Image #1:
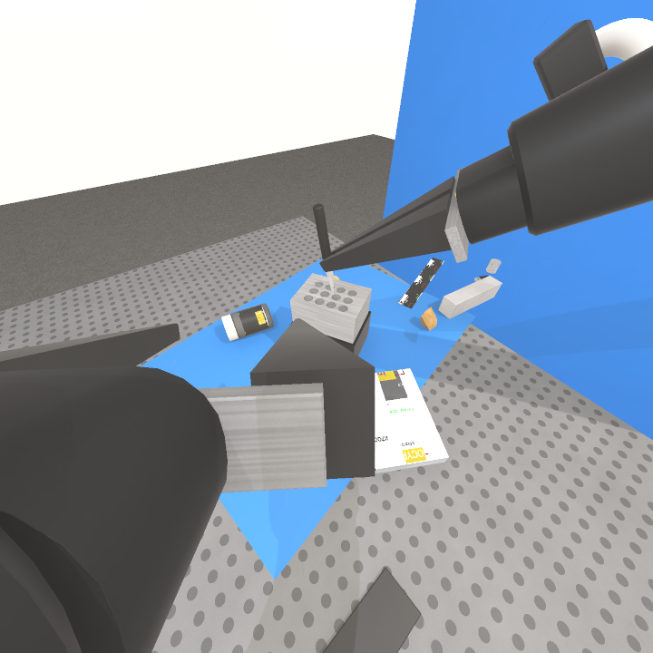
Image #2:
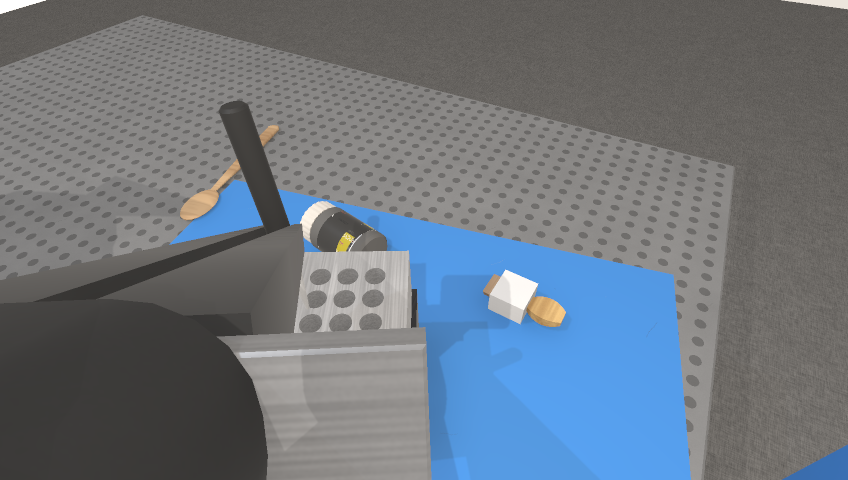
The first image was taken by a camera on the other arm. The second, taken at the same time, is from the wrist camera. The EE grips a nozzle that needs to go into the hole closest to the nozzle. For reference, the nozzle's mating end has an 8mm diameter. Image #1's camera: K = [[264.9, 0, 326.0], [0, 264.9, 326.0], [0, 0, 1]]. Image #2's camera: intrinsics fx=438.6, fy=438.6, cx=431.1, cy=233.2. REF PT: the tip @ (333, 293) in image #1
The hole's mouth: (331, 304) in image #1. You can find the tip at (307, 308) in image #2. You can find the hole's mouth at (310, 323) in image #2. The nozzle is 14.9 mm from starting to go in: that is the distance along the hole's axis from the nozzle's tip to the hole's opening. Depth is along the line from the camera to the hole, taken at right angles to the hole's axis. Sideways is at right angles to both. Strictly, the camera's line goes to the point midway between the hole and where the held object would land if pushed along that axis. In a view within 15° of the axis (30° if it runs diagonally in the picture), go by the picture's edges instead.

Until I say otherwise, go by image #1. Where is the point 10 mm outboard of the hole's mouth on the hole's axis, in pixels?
(331, 298)

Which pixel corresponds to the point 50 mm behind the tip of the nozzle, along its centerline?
(326, 253)

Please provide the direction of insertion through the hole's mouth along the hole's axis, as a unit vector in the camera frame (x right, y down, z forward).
[0.01, 0.69, 0.73]

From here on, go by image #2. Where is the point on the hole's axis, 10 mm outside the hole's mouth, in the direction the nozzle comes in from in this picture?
(306, 311)

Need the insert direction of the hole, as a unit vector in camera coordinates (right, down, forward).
[0.01, 0.70, 0.71]

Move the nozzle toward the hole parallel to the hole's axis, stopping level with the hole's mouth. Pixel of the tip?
(314, 326)

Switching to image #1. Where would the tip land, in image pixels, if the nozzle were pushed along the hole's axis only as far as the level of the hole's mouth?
(333, 304)

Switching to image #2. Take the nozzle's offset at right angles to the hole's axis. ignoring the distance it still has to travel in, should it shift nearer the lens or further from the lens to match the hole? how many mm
further from the lens, 2 mm

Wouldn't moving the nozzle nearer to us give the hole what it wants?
No

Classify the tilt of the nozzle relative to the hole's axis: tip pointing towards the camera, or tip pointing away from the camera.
towards

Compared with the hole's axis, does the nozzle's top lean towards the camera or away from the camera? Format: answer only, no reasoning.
away

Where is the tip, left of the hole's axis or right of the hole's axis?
right
